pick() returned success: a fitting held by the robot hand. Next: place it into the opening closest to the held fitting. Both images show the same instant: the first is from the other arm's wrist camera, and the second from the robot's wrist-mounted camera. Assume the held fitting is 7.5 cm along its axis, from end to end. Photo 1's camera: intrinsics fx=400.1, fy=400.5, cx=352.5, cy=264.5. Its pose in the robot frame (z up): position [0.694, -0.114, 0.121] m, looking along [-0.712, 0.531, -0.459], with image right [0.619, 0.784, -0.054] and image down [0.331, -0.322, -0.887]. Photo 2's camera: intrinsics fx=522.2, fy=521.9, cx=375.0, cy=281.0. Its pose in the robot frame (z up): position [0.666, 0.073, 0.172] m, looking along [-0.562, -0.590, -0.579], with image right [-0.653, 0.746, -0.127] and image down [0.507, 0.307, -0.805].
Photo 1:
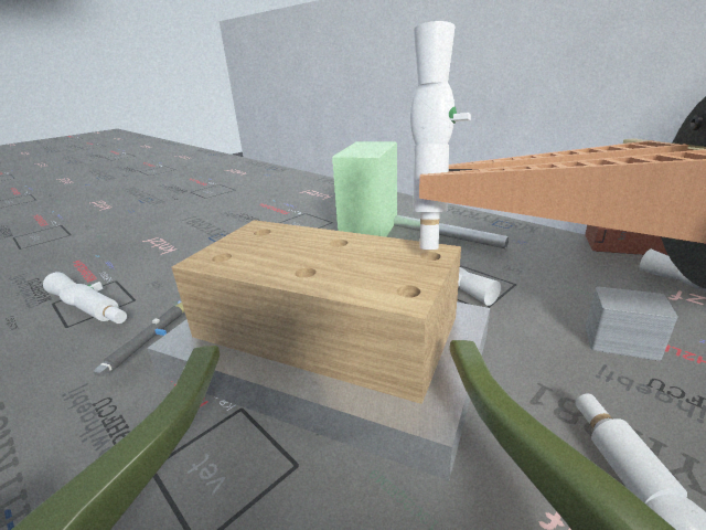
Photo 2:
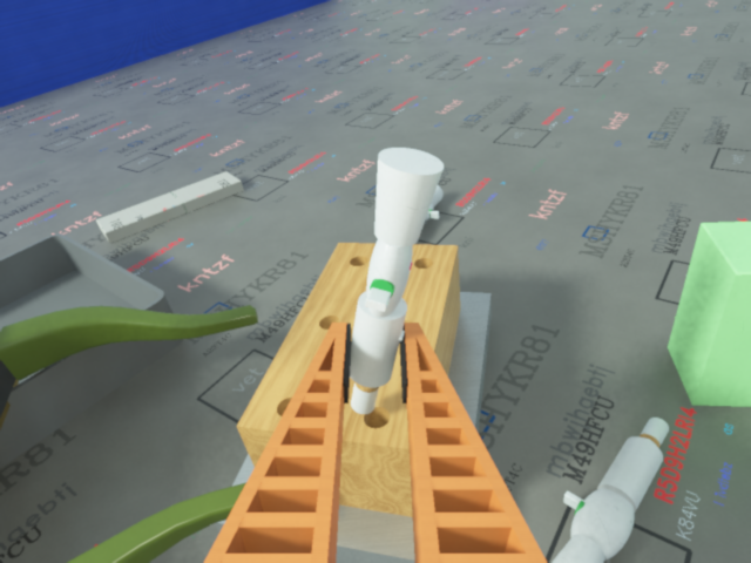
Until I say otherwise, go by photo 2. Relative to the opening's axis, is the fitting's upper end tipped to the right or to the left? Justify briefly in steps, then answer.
Tip at [362, 405]
50 mm back along its center line: [391, 262]
If it were straight, that would be at [333, 263]
The difference has a component of 57.2 px to the right
At about 4.24 px/mm, that's 57.2 / 4.24 = 13.5 mm
Its upper end leans asin(13.5 / 50) = 16° that way, so its tip points to the left
Answer: right
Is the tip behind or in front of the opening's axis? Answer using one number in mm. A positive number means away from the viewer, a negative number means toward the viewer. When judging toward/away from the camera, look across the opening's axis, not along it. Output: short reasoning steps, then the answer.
Photo 2: tip at [362, 405], opening at [376, 417]
Photo 1: tip at [429, 248], opening at [430, 256]
Let g be the gap along the axis, d the offset away from photo 2's camera, and s the offset to the right in photo 2
s ≈ -3.3 mm
In photo 2 it looks 4.1 mm out along the axis: 0.65 g + 0.76 d + 0.01 s = 4.1
In photo 1 it looks 3.0 mm out along the axis: 0.9 g - 0.07 d + 0.44 s = 3.0
Solving: g = 5.0 mm, d = 1.1 mm
Answer: 1.1
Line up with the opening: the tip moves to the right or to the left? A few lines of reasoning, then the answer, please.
Tip at [362, 405], opening at [376, 417]
Gap along the axis ≈ 5.0 mm
Pushed straight in, it lands at [365, 416]
Its miss has a component of 11.1 px to the left
Scale that way ≈ 3.39 px/mm
Offset = 11.1 / 3.39 = 3.3 mm
Answer: right
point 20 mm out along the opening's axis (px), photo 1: [432, 207]
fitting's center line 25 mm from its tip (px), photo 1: [430, 180]
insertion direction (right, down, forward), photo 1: [0.05, 0.89, 0.46]
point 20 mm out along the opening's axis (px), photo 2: [367, 369]
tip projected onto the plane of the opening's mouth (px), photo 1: [428, 260]
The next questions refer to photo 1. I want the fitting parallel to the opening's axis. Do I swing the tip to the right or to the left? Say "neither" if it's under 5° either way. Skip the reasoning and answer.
neither
